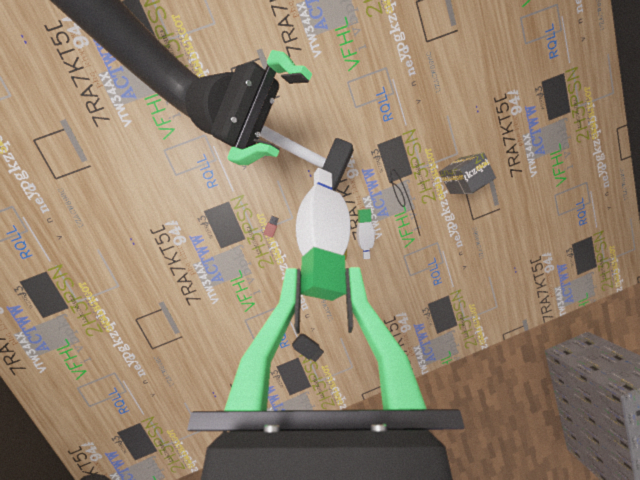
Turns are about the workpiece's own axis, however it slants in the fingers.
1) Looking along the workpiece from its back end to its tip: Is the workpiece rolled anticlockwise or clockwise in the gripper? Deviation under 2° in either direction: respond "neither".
clockwise
